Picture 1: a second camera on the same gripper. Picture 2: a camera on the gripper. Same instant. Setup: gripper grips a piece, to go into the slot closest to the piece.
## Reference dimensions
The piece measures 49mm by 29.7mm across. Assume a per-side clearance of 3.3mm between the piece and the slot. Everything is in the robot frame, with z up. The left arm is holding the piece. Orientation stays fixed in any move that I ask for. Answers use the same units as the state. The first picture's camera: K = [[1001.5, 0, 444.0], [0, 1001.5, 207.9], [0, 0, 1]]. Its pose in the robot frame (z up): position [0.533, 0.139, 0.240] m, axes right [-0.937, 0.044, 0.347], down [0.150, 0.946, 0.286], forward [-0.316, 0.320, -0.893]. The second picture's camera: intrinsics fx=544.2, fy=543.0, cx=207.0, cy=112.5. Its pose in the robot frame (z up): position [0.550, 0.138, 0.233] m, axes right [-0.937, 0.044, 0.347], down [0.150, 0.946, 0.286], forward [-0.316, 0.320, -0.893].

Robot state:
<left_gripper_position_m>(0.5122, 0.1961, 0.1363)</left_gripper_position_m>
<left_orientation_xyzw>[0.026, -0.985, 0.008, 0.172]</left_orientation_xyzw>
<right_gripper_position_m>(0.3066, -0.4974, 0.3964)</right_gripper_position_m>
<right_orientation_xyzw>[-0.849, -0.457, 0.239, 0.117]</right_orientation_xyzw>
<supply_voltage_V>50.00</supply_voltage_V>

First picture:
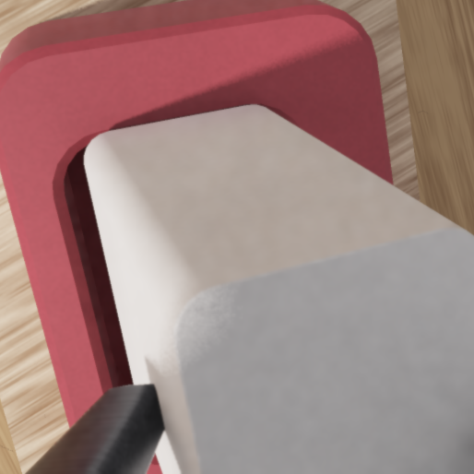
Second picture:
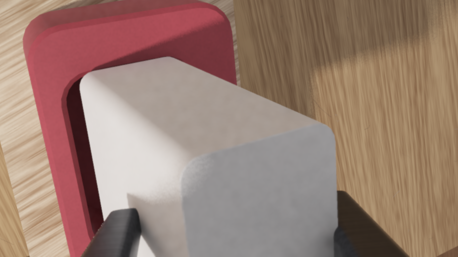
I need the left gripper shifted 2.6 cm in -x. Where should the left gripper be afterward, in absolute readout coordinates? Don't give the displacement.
(0.4862, 0.1961, 0.1363)
